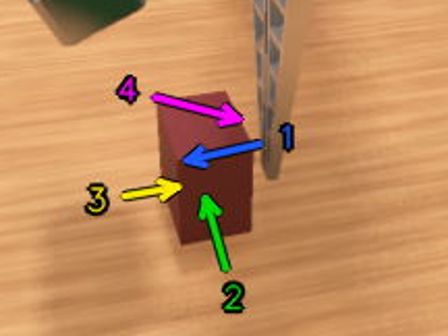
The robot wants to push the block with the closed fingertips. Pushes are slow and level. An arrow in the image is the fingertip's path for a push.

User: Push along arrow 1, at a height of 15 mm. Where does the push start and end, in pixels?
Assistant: From (259, 144) to (187, 160)

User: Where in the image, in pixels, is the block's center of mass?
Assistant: (203, 166)

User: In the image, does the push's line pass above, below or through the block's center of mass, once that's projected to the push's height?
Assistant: Above it

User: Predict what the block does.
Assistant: It slides, and turns counterclockwise by about 25° (seen from above).
